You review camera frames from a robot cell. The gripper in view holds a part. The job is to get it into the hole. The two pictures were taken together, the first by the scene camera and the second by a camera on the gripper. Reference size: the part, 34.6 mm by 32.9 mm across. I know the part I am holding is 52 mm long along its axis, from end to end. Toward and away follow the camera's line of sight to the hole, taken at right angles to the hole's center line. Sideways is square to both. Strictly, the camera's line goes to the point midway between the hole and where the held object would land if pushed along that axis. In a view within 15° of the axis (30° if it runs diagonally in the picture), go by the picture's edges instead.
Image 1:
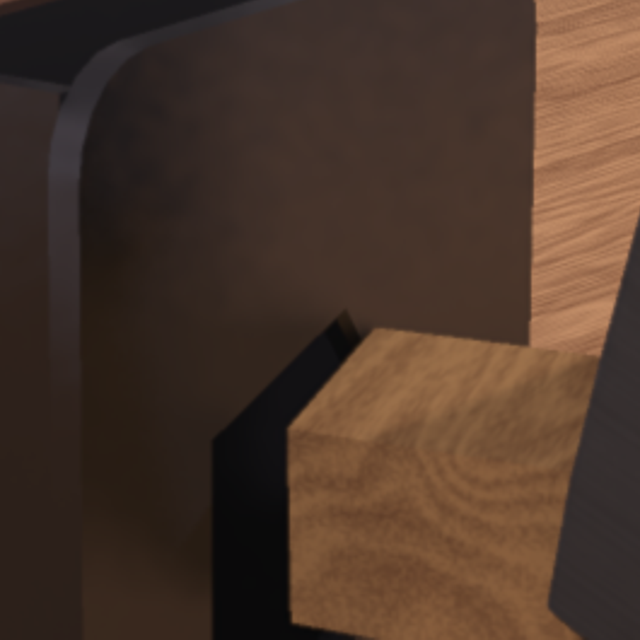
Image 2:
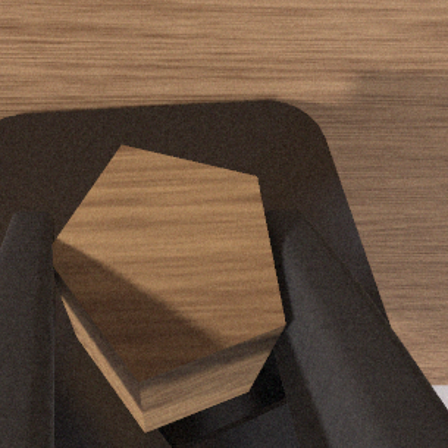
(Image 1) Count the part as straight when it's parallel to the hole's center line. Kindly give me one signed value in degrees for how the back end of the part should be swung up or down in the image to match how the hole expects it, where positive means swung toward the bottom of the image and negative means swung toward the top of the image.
+5°
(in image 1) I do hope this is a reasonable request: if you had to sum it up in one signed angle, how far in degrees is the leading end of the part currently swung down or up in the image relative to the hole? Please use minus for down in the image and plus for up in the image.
-5°
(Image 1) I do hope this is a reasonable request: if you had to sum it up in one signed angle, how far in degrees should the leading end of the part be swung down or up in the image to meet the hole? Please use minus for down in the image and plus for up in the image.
+5°
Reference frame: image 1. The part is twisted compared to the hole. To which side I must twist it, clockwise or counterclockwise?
Counterclockwise
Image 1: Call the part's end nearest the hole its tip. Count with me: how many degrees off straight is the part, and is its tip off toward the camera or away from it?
4 degrees, toward the camera.
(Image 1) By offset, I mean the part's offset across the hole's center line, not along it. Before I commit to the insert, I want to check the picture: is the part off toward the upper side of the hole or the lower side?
It's off toward the upper side in the picture.
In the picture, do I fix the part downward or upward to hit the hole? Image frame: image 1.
Fix it downward in the picture.
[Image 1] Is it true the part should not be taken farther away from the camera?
Yes
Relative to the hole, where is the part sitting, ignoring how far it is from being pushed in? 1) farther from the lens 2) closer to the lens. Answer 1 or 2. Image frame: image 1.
1
